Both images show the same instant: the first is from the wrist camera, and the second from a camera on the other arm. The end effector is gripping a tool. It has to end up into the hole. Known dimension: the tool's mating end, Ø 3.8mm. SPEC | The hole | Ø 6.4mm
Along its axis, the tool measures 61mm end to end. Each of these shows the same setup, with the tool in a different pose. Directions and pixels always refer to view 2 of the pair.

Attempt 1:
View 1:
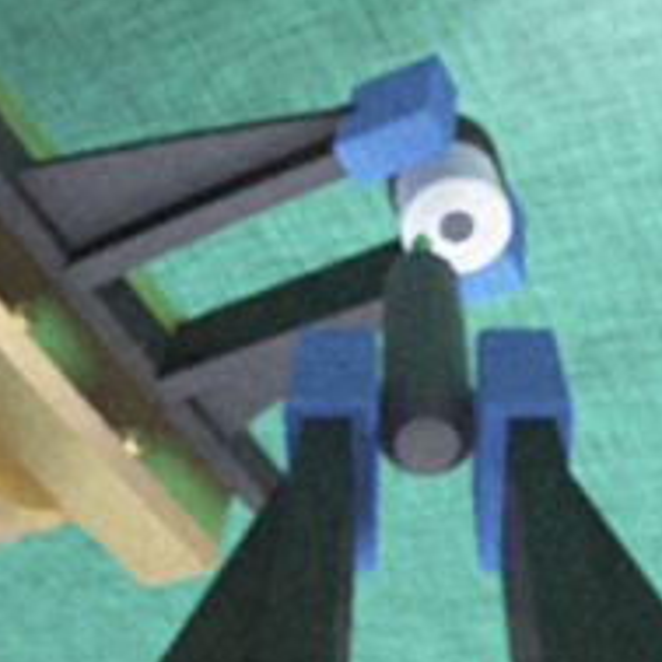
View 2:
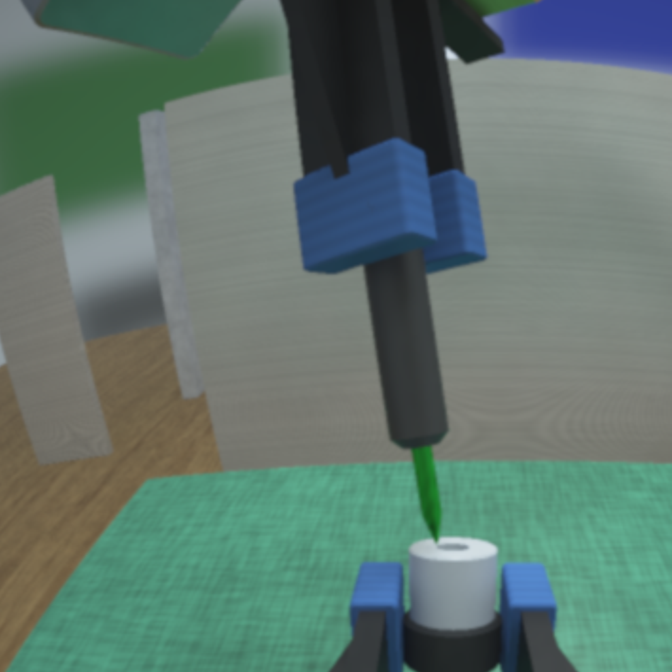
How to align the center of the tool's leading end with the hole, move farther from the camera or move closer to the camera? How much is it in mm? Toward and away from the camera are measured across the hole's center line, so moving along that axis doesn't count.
4.9 mm farther

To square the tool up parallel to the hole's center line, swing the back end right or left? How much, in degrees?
9.3 degrees right

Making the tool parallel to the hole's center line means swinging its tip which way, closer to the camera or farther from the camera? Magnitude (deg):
0.7 degrees closer
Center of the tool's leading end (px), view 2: (436, 543)

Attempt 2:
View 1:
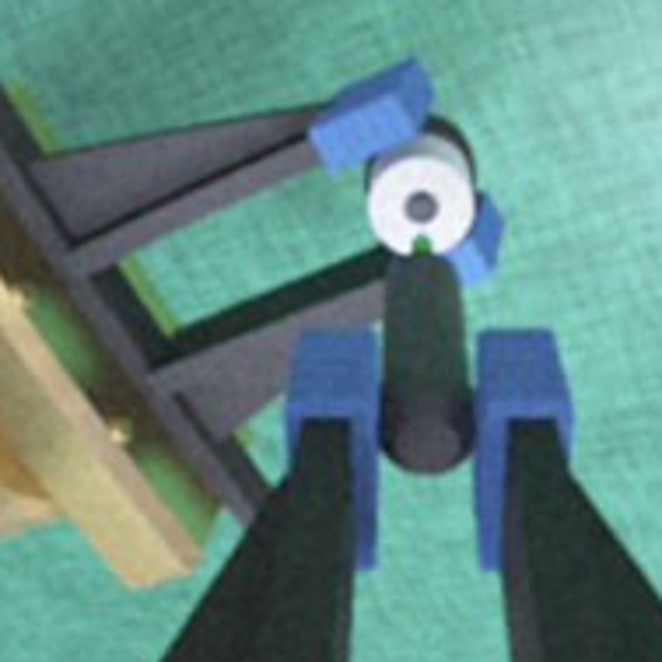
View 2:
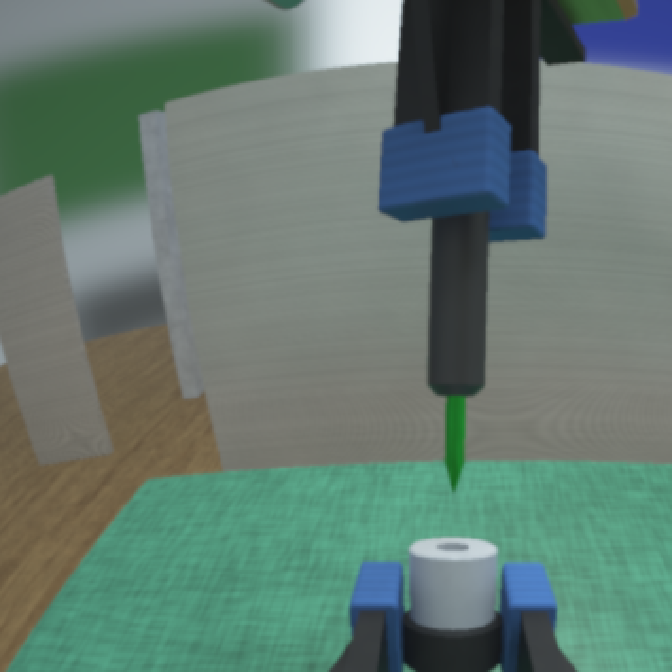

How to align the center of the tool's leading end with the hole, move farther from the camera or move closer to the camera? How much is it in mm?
0.0 mm

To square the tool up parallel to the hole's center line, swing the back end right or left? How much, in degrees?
0.0 degrees

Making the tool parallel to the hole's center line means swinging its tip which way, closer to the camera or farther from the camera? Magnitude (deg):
0.0 degrees
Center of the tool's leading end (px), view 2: (453, 492)
